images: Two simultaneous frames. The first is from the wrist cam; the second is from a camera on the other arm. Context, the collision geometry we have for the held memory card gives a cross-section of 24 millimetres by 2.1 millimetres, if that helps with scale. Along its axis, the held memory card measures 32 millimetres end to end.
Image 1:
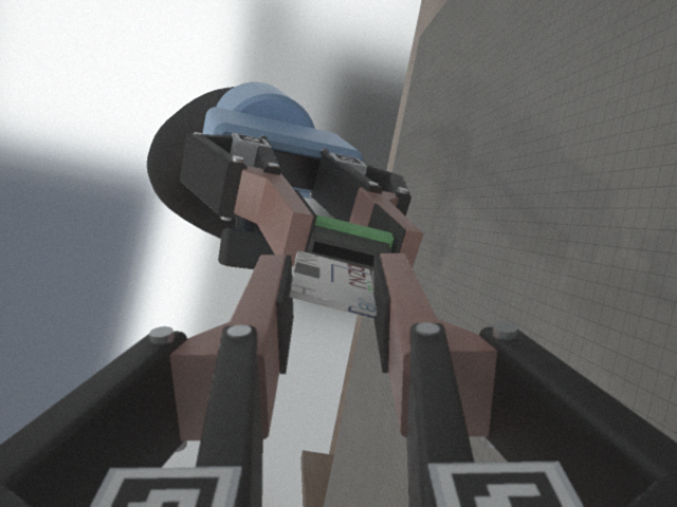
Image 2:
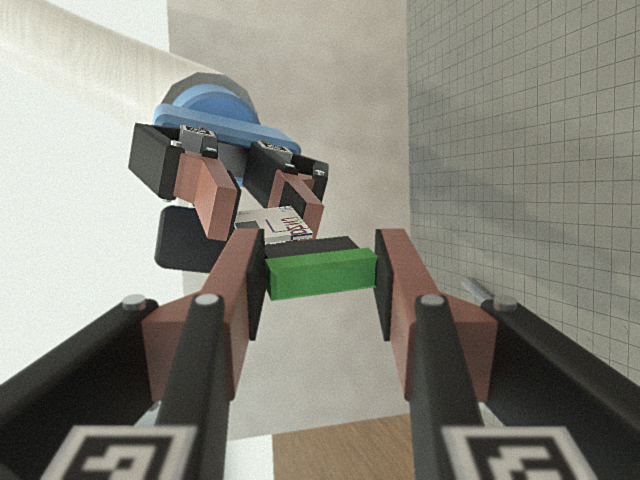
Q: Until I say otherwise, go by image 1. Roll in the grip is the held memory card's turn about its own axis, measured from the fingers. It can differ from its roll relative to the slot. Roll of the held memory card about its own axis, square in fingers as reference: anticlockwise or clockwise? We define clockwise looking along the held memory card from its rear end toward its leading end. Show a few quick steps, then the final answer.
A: Across its leading end, its midline runs from (296, 253) to (368, 272)
Square in the fingers, that would run from (295, 263) to (370, 262)
So it's rolled about 16° clockwise
So: clockwise
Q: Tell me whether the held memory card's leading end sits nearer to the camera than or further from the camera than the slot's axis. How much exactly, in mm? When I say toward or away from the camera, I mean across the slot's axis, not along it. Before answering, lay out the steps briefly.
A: Image 1: leading end at (333, 262), slot at (350, 255)
Image 2: leading end at (278, 239), slot at (305, 249)
Let g be the gap along the axis, d the offset away from image 1's camera, and s the offset to the right in image 1
s ≈ -5.8 mm
In image 1 it looks 1.8 mm out along the axis: 0.35 g + 0.94 d + 0.04 s = 1.8
In image 2 it looks -5.4 mm across the axis (right is positive): 0.76 d + 0.65 s = -5.4
Solving: g = 11.6 mm, d = -2.1 mm
So: nearer, 2.1 mm
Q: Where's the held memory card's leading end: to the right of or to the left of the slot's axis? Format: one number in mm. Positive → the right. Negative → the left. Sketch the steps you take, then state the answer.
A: Leading end at (333, 262), slot at (350, 255)
Gap along the axis ≈ 11.7 mm
Pushed straight in, it lands at (332, 250)
Its miss has a component of 16.9 px to the left
Scale that way ≈ 2.92 px/mm
Offset = 16.9 / 2.92 = 5.8 mm
So: -5.8
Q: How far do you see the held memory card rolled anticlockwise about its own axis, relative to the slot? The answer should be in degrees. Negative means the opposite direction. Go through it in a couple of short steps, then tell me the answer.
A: Across its leading end, its midline runs from (296, 253) to (368, 272)
Matched to the slot, that would run from (296, 254) to (368, 271)
So it's rolled about 1° clockwise
So: -1
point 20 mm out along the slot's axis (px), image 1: (352, 277)
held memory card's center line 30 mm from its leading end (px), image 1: (333, 301)
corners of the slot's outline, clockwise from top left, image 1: (314, 241), (388, 258), (384, 269), (311, 252)
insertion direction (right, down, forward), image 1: [-0.01, -0.34, 0.94]
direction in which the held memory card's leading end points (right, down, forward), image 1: [-0.01, -0.34, 0.94]
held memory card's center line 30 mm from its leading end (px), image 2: (261, 212)
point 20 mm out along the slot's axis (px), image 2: (290, 228)
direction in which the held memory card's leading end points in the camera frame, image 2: [0.29, 0.34, -0.89]
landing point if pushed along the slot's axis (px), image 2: (286, 252)
